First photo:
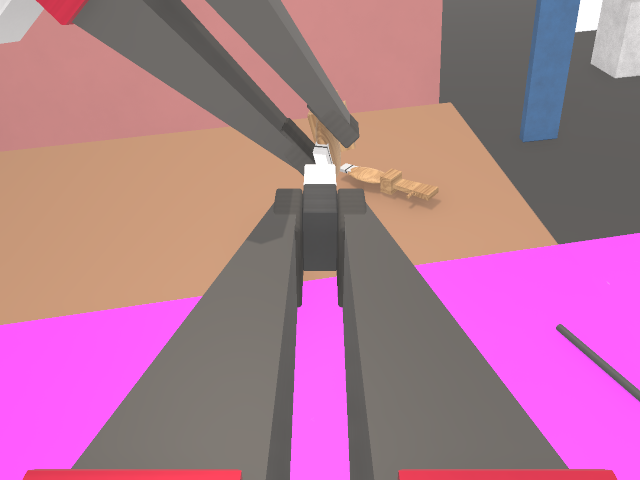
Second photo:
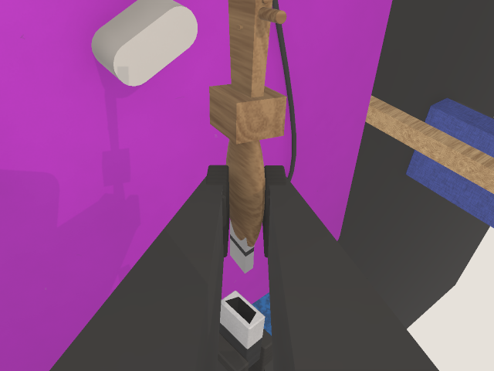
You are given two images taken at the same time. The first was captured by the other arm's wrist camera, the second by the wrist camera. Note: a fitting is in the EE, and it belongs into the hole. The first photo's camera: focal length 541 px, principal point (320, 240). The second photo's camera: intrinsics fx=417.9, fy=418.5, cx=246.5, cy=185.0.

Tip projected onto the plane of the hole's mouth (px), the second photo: (239, 302)
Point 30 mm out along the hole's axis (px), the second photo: (247, 240)
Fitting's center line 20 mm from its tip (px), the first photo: (327, 149)
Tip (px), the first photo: (323, 168)
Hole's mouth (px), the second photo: (242, 308)
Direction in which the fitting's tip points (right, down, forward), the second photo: [-0.03, 0.88, 0.47]

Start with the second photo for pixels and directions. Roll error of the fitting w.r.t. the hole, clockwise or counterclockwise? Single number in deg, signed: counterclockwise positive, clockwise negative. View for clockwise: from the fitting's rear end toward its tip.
-16

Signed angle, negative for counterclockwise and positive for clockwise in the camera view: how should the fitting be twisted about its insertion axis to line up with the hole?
-16°
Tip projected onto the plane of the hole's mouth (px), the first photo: (323, 199)
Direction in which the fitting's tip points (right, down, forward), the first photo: [-0.07, 0.42, -0.91]

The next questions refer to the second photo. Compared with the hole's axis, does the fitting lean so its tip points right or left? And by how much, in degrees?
2° right

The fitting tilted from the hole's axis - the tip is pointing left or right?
Right
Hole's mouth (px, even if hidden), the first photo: (320, 191)
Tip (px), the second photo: (242, 262)

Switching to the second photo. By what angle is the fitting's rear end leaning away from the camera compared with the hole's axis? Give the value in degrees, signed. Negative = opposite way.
8

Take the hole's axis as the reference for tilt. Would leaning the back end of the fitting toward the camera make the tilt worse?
No
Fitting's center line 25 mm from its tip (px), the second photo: (244, 190)
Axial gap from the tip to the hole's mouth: 18.5 mm
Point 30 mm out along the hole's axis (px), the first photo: (320, 145)

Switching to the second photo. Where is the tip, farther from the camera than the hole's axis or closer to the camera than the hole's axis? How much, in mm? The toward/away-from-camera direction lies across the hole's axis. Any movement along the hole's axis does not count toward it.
2.3 mm farther
